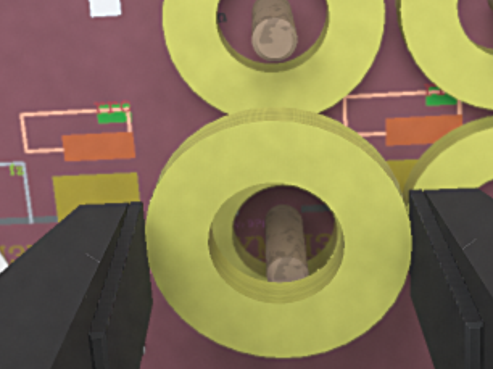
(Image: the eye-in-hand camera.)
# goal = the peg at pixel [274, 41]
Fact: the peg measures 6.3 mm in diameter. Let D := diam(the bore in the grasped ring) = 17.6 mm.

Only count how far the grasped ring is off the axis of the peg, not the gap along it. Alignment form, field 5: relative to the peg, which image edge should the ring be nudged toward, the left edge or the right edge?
Right edge
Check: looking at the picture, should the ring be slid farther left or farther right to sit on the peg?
Farther right
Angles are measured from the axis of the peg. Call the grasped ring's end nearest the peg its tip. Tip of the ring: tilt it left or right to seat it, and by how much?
Left by 2.8°
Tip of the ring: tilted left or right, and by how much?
Right by 2.8°
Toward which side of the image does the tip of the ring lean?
Right
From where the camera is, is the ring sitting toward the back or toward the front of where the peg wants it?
back
